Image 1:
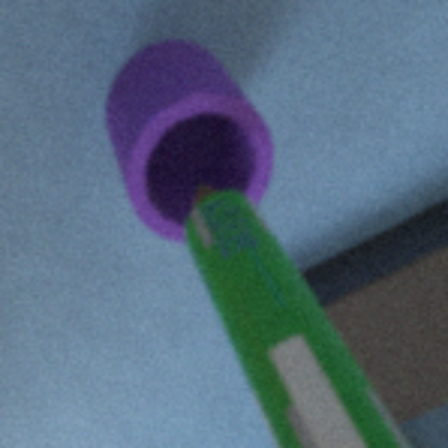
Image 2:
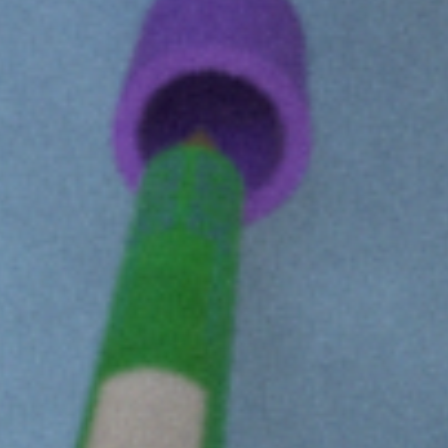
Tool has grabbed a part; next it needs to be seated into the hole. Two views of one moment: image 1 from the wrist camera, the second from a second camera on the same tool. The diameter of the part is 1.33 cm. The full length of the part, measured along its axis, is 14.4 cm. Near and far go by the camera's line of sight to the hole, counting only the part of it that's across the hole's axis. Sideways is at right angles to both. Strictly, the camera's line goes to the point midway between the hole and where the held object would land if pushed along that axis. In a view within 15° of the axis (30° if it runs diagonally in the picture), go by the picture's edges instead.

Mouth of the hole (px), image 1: (200, 172)
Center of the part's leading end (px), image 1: (200, 187)
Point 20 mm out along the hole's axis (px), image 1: (219, 209)
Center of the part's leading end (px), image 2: (201, 132)
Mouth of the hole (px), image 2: (210, 140)
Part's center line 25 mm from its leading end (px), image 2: (189, 207)
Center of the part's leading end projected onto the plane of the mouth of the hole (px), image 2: (202, 127)
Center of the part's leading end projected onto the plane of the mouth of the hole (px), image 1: (198, 184)
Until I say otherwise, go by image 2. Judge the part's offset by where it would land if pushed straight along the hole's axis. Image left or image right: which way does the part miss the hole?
Image left
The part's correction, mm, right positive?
1.4 mm
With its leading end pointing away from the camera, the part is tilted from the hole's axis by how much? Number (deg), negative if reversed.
-0.4
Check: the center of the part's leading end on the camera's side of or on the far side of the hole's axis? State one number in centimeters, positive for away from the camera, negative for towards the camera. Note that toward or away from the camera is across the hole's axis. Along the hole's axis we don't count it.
-0.18
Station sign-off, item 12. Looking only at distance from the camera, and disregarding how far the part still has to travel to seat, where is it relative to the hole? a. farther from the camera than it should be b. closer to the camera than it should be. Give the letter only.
b
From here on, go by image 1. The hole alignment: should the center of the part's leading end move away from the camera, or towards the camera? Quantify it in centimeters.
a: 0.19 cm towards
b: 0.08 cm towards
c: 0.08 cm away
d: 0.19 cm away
a
